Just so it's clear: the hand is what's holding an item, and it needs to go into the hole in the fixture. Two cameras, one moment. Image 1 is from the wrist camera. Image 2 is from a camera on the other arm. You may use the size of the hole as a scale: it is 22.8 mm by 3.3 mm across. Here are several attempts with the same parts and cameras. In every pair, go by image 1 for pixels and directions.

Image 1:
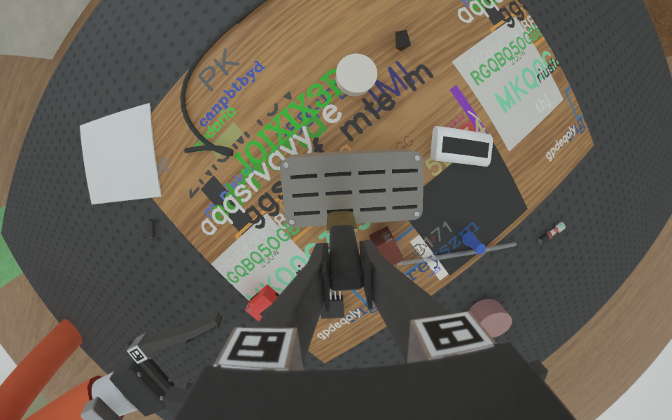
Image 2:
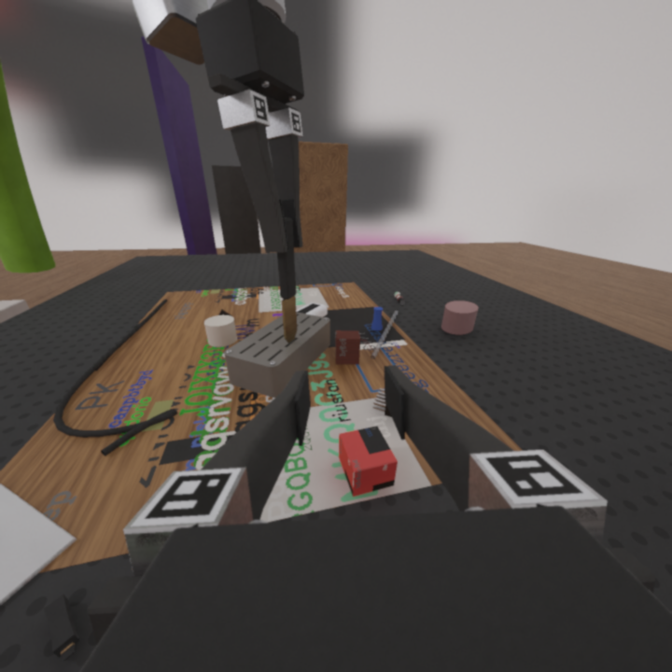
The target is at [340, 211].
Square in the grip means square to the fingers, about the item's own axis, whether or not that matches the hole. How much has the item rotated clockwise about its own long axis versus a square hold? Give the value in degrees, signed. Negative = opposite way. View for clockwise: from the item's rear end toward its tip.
0.0

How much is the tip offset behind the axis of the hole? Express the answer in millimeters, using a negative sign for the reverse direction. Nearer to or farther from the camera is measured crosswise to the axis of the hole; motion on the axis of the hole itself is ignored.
0.0

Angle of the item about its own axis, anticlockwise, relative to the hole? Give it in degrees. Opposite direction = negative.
0.0

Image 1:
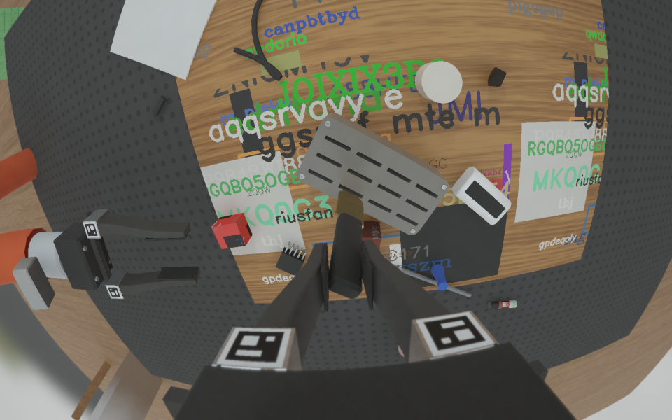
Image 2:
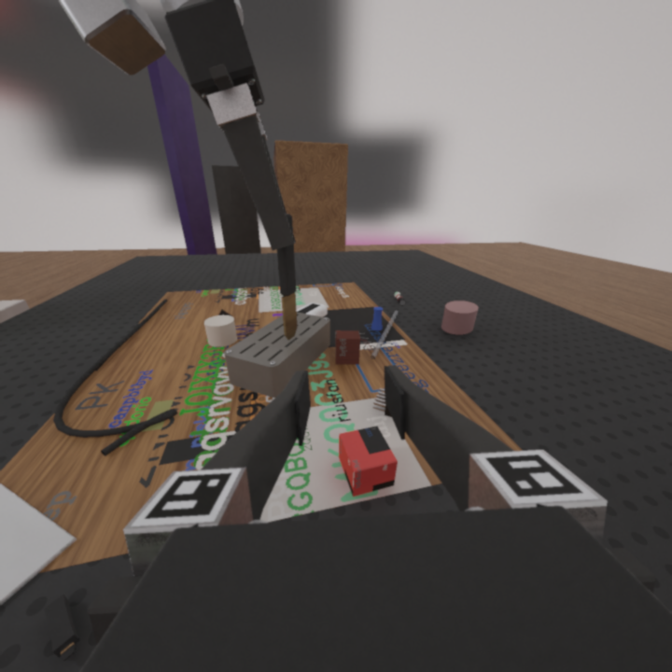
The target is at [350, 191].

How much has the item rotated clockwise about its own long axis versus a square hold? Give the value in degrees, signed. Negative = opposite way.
29.8

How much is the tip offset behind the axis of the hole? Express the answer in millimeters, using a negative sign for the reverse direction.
0.2

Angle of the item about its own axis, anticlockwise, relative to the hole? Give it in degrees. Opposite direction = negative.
0.0

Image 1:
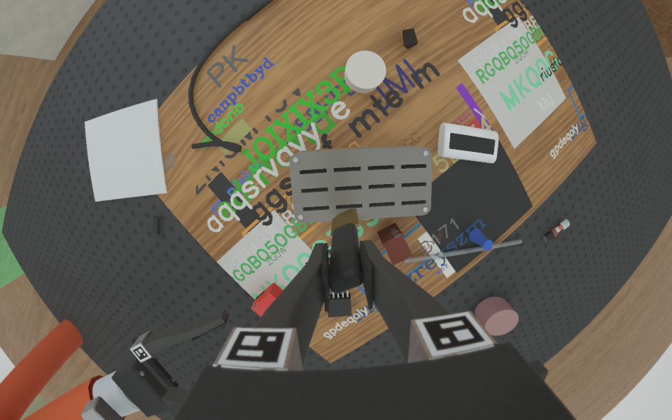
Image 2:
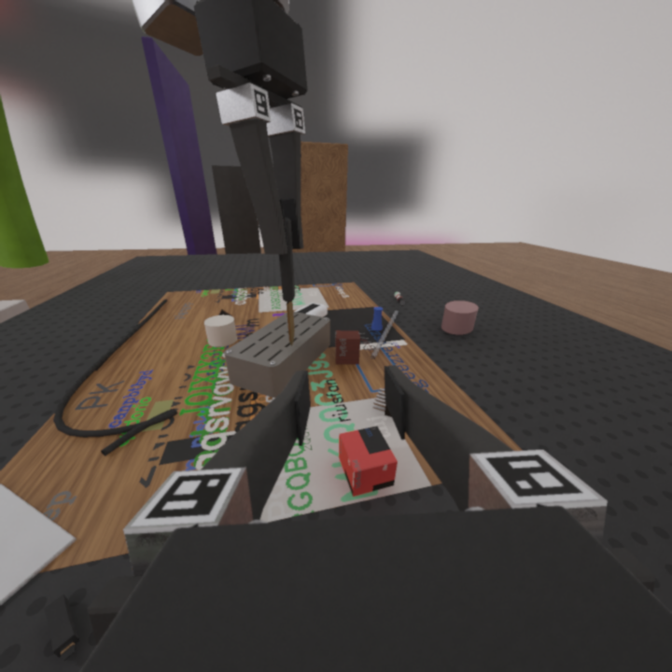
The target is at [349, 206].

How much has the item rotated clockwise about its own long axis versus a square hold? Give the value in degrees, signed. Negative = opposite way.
-22.6

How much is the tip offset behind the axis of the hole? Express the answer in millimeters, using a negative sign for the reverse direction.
3.5

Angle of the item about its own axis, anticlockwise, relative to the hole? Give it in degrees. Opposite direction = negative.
22.6

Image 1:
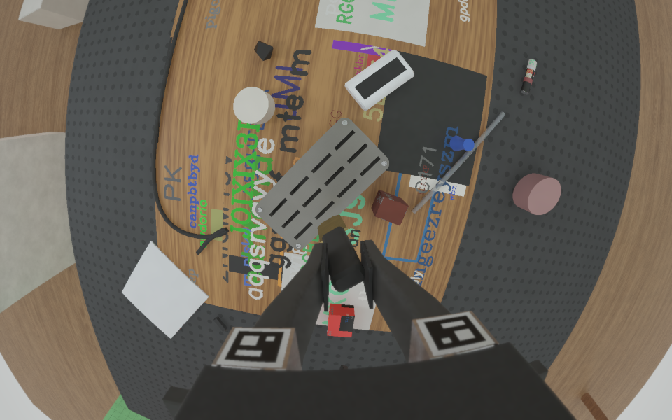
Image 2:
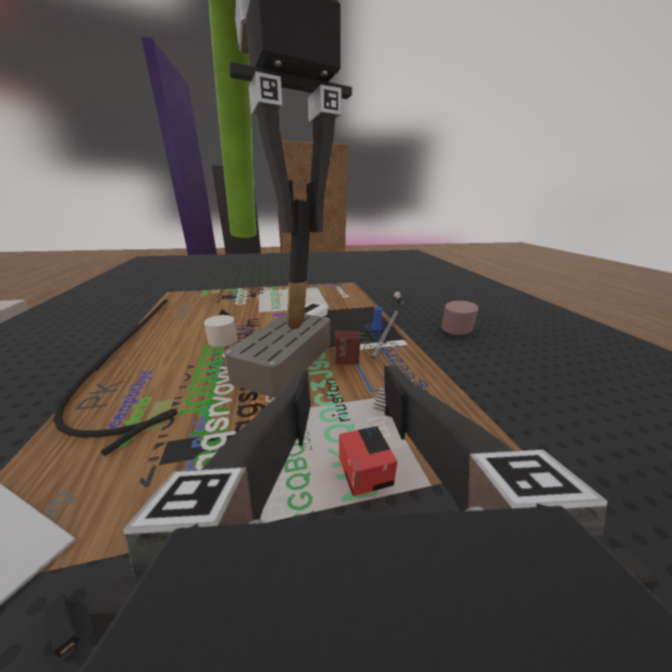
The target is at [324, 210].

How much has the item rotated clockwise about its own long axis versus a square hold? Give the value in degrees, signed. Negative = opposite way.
-26.0

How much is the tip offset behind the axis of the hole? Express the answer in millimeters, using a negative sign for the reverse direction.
3.2

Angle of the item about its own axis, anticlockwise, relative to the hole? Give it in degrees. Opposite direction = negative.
-15.5

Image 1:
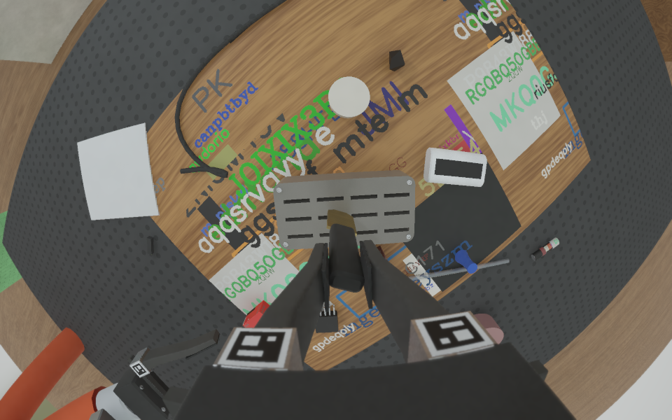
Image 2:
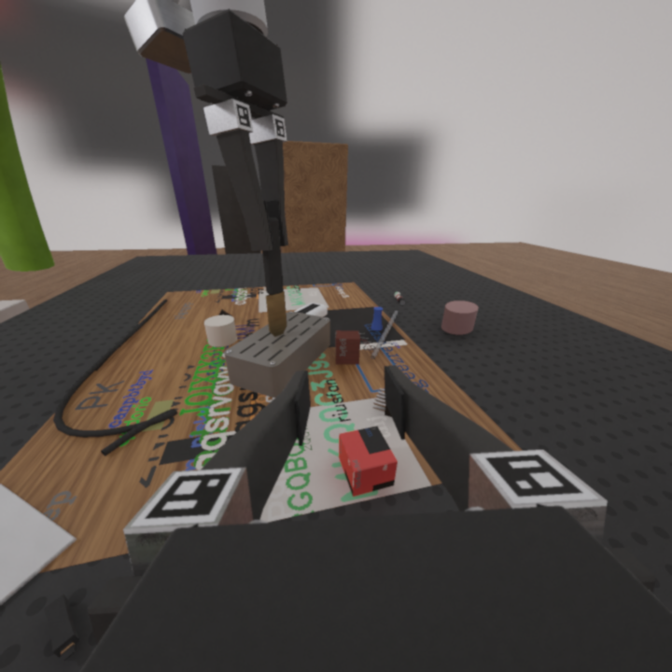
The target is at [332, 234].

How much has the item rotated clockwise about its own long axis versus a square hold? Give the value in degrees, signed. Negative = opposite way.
20.3

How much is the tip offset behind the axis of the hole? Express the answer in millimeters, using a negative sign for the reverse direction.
-20.7

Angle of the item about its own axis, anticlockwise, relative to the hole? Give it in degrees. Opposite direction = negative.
-20.3
